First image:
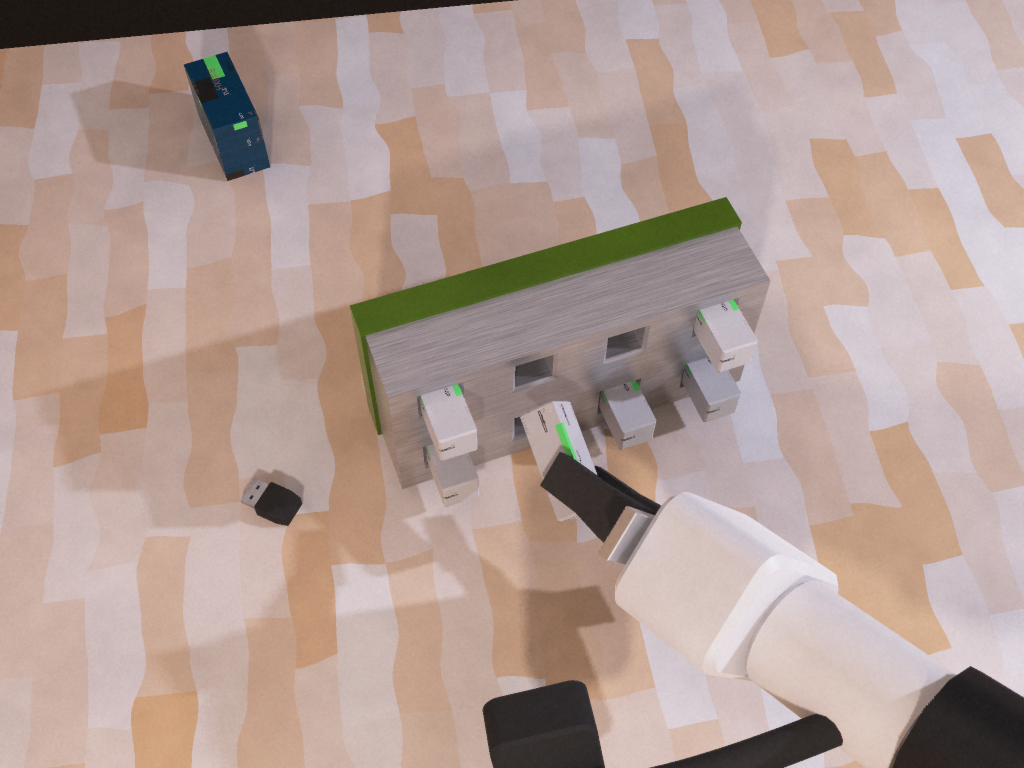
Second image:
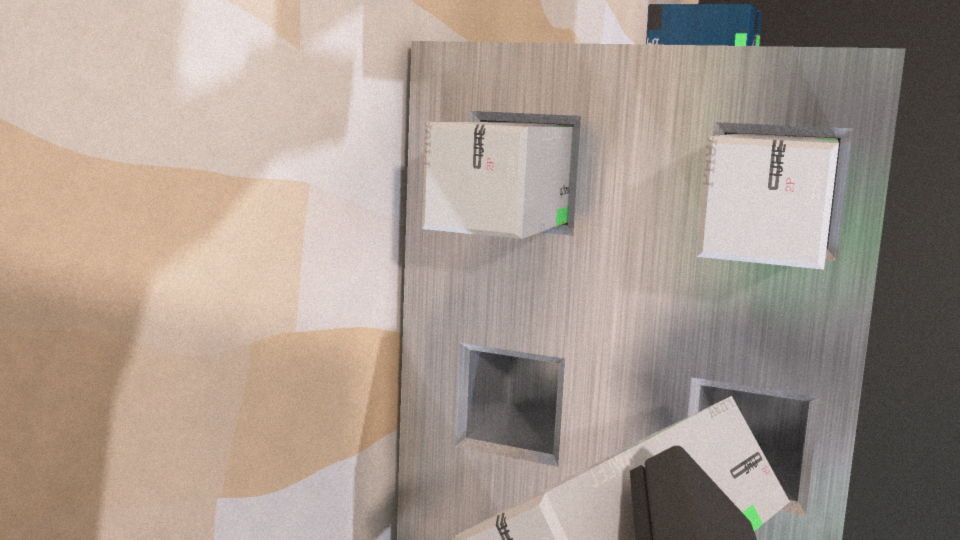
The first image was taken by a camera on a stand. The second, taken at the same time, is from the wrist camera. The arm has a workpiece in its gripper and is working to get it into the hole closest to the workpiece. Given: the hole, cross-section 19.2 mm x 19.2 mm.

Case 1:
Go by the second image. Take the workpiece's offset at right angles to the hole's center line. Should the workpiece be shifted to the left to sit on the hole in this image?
No
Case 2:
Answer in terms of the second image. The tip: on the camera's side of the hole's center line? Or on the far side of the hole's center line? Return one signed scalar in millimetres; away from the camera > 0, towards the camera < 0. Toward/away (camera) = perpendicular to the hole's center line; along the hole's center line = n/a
-1.3
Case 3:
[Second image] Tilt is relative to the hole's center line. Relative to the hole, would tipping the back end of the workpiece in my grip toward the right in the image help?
Yes
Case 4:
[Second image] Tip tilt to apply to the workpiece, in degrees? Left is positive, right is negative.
+18°
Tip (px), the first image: [544, 407]
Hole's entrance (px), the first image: [535, 373]
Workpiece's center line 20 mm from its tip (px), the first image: [559, 447]
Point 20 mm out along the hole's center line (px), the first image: [550, 407]
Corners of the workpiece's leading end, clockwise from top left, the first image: [522, 414], [551, 400], [566, 401], [538, 414]
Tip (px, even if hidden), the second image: [717, 465]
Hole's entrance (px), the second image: [747, 445]
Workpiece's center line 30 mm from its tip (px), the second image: [622, 526]
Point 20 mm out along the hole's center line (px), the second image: [736, 487]
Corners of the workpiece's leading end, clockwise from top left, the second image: [656, 438], [732, 402], [784, 496], [702, 526]
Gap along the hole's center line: 17.2 mm
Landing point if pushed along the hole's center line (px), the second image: [728, 432]
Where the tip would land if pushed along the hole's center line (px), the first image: [531, 378]
